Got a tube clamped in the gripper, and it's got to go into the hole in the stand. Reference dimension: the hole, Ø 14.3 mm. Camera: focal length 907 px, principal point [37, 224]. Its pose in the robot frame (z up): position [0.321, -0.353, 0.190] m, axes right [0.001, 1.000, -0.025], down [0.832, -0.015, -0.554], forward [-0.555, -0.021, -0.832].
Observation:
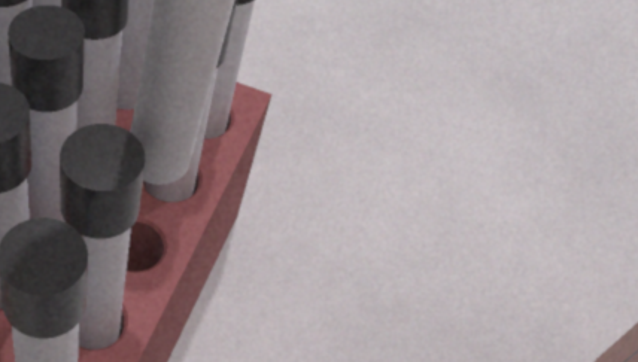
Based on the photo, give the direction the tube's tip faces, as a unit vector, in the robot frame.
[0.03, -0.06, -1.00]
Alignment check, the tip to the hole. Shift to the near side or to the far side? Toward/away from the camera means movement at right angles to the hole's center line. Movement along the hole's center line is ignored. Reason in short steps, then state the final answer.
Tip at [156, 162], hole at [134, 244]
Gap along the axis ≈ 43.1 mm
Pushed straight in, it lands at [141, 275]
Its miss has a component of 30.1 px to the near side
Scale that way ≈ 3.62 px/mm
Offset = 30.1 / 3.62 = 8.3 mm
Final answer: Far side
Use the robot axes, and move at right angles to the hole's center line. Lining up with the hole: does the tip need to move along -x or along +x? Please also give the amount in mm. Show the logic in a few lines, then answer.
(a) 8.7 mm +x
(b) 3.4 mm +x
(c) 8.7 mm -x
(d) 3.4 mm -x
Move right ≈ -2.6 mm, along [0.17, 0.99, 0.00]
Move to the far side ≈ 8.3 mm, along [-0.99, 0.17, 0.00]
x: -2.6 × 0.17 + 8.3 × -0.99 = -8.7 mm
Final answer: c
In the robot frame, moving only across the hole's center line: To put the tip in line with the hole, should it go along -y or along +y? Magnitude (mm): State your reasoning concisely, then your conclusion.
Move right ≈ -2.6 mm, along [0.17, 0.99, 0.00]
Move to the far side ≈ 8.3 mm, along [-0.99, 0.17, 0.00]
y: -2.6 × 0.99 + 8.3 × 0.17 = -1.2 mm
Final answer: 1.2 mm -y
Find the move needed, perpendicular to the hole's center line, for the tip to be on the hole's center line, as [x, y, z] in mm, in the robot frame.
[-8.6, -1.1, 0.0]
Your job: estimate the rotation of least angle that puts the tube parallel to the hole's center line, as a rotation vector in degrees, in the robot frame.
[4, 2, 0]
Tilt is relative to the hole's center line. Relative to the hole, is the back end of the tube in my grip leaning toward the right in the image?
Yes
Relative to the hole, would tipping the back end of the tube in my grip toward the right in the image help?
No
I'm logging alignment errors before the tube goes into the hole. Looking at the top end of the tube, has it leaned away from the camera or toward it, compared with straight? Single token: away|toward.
away
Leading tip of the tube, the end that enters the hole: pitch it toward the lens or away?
Away
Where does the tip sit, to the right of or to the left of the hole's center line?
Right
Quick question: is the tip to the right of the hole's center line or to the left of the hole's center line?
Right
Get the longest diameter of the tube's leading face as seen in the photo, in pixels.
57
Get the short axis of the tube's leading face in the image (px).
43
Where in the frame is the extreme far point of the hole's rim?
[137, 219]
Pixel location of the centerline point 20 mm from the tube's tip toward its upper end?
[173, 89]
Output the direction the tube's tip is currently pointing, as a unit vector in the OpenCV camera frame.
[-0.04, 0.58, 0.81]
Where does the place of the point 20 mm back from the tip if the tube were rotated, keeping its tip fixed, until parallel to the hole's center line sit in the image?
[166, 91]
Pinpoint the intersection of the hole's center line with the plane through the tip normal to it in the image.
[147, 127]
